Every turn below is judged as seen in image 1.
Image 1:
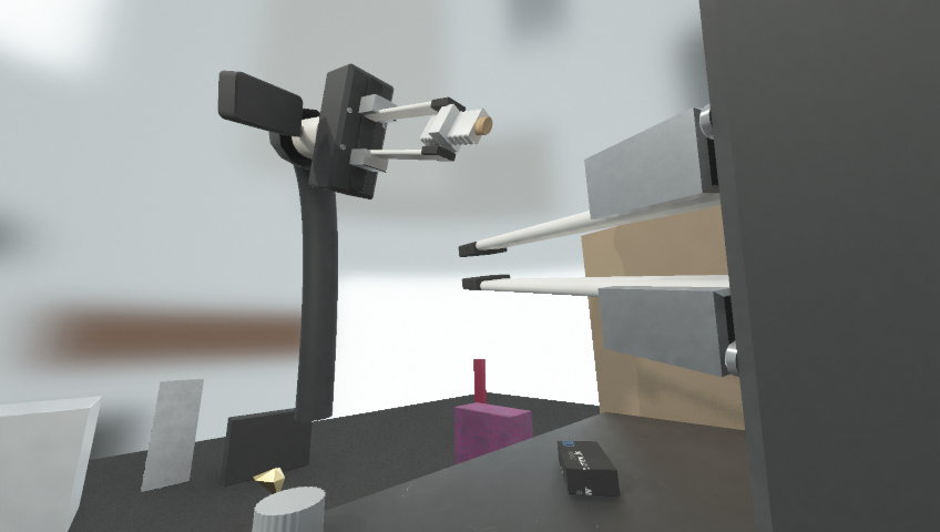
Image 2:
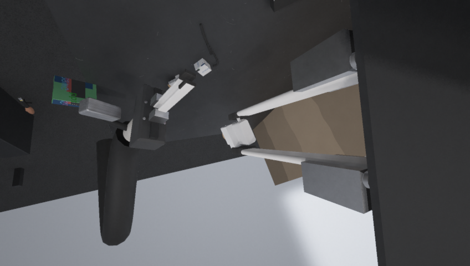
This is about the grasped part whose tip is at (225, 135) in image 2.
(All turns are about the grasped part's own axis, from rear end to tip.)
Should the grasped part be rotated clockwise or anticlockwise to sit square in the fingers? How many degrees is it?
anticlockwise, 20 deg
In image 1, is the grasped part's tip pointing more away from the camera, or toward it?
toward
